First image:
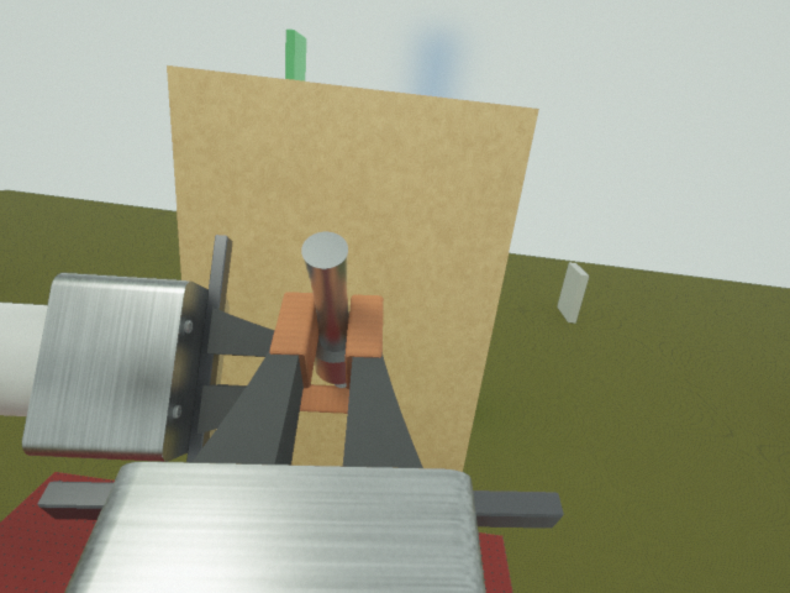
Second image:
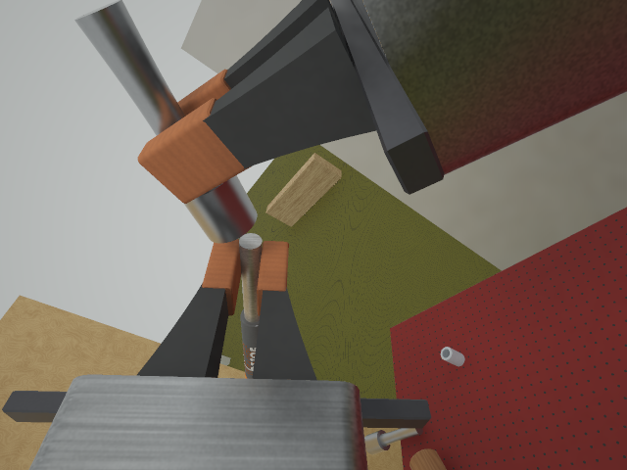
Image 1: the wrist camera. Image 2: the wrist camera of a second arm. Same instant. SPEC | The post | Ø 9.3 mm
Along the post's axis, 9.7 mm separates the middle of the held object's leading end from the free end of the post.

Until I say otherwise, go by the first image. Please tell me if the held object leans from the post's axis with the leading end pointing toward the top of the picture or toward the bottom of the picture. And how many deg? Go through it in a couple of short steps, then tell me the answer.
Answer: Leading end at [338, 360]
50 mm back along its center line: [330, 296]
If it were straight, that would be at [325, 356]
The difference has a component of 61.3 px toward the top of the picture
At about 3.25 px/mm, that's 61.3 / 3.25 = 18.9 mm
Its back end leans asin(18.9 / 50) = 22° that way, so its leading end points toward the bottom of the picture
Answer: Down, 22 deg
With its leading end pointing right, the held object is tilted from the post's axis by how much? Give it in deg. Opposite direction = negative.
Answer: -1
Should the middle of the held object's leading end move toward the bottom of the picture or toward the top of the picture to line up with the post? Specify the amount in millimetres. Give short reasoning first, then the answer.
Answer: Leading end at [338, 360], post at [342, 376]
Gap along the axis ≈ 9.7 mm
Pushed straight on, it lands at [340, 361]
Its miss has a component of 15.6 px toward the top of the picture
Scale that way ≈ 2.35 px/mm
Offset = 15.6 / 2.35 = 6.6 mm
Answer: Down, 6.6 mm
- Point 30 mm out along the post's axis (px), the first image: [336, 377]
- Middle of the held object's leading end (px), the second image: [232, 223]
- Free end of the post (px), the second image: [250, 241]
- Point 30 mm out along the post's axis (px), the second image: [248, 179]
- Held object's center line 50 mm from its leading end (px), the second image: [156, 101]
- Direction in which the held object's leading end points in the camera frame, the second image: [0.29, 0.69, 0.66]
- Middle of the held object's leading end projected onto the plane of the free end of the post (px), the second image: [233, 241]
